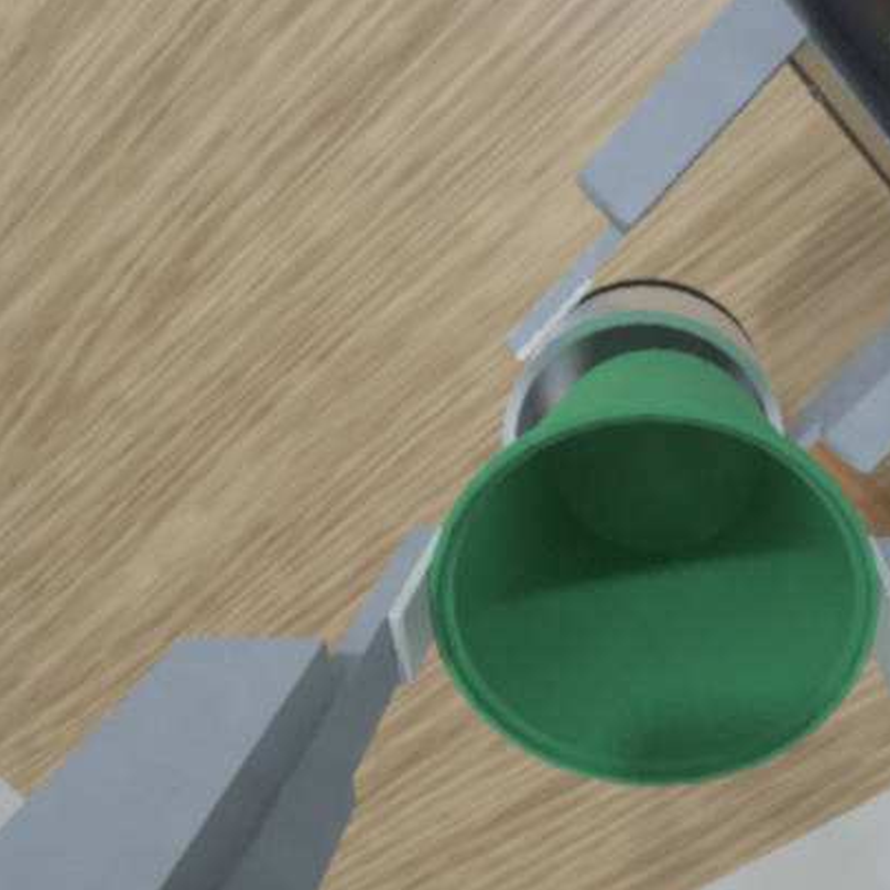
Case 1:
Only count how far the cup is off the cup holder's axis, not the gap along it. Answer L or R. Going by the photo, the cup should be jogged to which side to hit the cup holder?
L
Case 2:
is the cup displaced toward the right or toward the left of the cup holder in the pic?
toward the right
